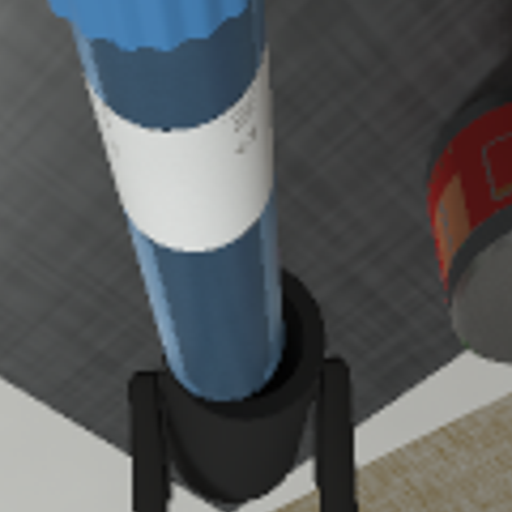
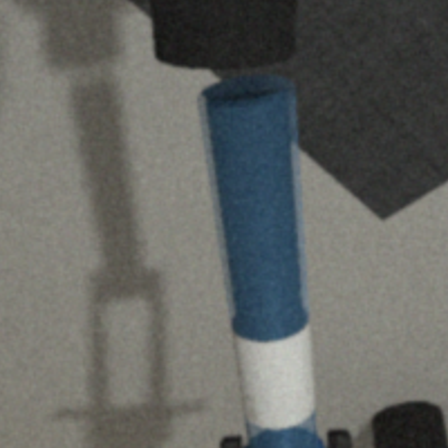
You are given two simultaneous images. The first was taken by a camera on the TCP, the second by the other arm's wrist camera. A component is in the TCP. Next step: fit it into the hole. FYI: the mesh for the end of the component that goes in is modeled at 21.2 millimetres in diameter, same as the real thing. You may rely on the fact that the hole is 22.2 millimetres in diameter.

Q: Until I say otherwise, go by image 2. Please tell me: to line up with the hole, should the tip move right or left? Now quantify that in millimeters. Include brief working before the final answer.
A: Tip at [245, 87], hole at [224, 54]
Gap along the axis ≈ 6.0 mm
Pushed straight in, it lands at [244, 56]
Its miss has a component of 19.5 px right
Scale that way ≈ 4.72 px/mm
Offset = 19.5 / 4.72 = 4.1 mm
So: 4.1 mm left
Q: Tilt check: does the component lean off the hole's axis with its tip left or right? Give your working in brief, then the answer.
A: Tip at [245, 87]
50 mm back along its center line: [266, 291]
If it were straight, that would be at [248, 294]
The difference has a component of 18.1 px right
At about 3.84 px/mm, that's 18.1 / 3.84 = 4.7 mm
Its tail end leans asin(4.7 / 50) = 5° that way, so its tip points left
So: left
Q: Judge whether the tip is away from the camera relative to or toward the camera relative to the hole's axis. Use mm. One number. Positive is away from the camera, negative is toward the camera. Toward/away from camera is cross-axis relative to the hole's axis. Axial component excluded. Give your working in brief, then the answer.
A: Image 2: tip at [245, 87], hole at [224, 54]
Image 1: tip at [224, 342], hole at [244, 338]
Let g be the gap along the axis, d the offset away from image 2's camera, and s the offset to the right in image 2
s ≈ 4.1 mm
In image 2 it looks 6.5 mm out along the axis: 0.98 g - 0.19 d = 6.5
In image 1 it looks -1.1 mm out along the axis: 0.36 g + 0.91 d - 0.2 s = -1.1
Solving: g = 6.1 mm, d = -2.7 mm
So: -2.7
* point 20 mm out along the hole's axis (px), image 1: [249, 292]
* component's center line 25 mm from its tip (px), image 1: [213, 281]
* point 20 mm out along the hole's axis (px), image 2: [228, 150]
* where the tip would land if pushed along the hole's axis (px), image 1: [223, 355]
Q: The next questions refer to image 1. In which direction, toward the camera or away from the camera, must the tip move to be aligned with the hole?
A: away
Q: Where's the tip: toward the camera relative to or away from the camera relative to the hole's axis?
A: toward
